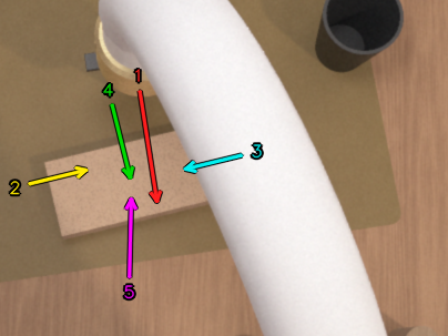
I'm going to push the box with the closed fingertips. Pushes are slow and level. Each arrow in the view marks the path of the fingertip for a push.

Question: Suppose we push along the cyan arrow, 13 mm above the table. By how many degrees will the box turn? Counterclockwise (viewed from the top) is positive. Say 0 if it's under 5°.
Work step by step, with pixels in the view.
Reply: The push goes from (241, 155) to (185, 168).
In the view, it goes mostly left.
The center of mass is at (129, 183).
The push's line passes through the center of mass.
Pushing left, through the center of mass, slides it with almost no turn.
Answer: 0
